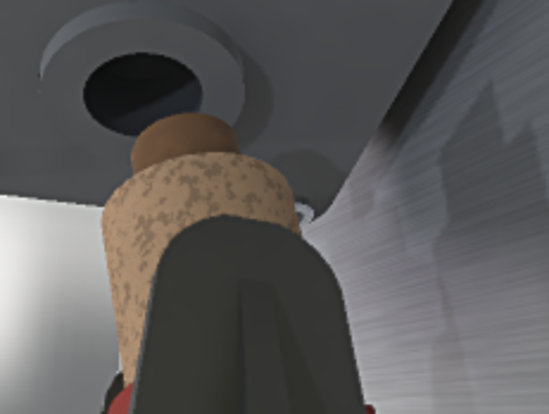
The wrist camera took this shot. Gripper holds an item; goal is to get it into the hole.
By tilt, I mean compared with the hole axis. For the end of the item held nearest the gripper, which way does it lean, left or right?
right

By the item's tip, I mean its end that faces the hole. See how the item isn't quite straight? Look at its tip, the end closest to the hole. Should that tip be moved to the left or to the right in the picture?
Right

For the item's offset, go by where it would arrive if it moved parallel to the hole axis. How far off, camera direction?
1 mm too far from the camera.

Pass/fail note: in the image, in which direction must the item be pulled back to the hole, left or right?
Left

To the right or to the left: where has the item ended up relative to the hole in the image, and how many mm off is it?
To the right, 5 mm

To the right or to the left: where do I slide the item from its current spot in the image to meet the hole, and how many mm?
To the left, 5 mm
